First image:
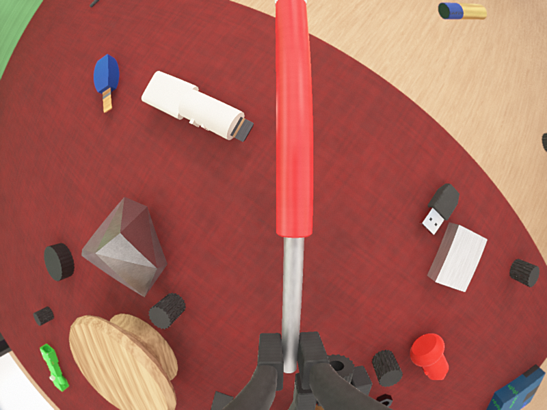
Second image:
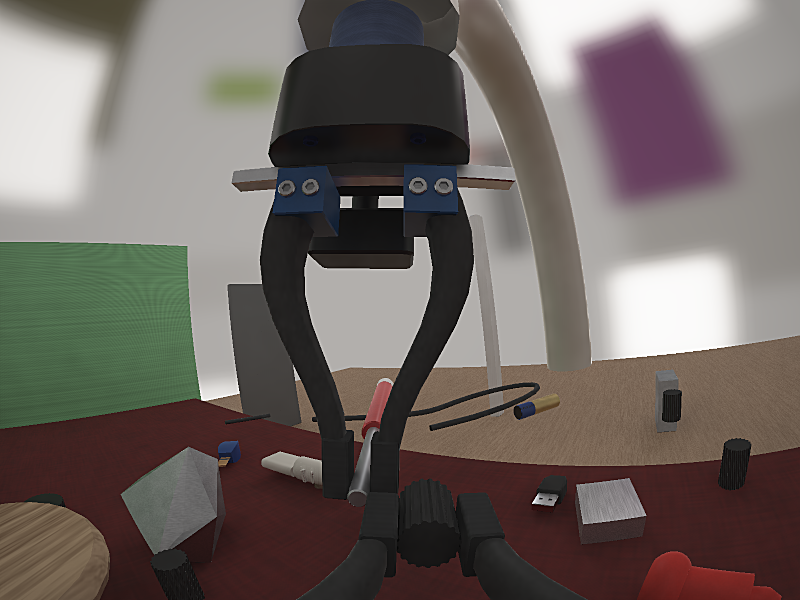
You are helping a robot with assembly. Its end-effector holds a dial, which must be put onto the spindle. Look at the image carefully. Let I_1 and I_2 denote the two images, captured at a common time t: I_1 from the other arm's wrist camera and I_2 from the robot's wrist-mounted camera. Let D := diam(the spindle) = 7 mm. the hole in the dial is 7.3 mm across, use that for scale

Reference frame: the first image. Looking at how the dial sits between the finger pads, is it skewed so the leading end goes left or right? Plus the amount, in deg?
Hard to tell from this view: probably between 33° left and 5° right. A closer look or another angle would help.
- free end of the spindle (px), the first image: (288, 368)
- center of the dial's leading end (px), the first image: (336, 365)
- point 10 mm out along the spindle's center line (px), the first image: (287, 382)
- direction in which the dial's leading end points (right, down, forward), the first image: [0.01, -0.99, -0.10]
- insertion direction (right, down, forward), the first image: [0.00, -0.99, -0.10]
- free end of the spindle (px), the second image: (357, 499)
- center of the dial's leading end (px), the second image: (425, 500)
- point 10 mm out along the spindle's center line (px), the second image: (353, 515)
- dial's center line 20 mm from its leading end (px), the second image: (428, 538)
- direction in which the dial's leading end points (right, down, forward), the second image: [0.04, 0.02, 1.00]
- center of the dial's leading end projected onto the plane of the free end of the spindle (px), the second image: (425, 500)
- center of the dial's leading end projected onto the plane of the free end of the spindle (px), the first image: (336, 365)
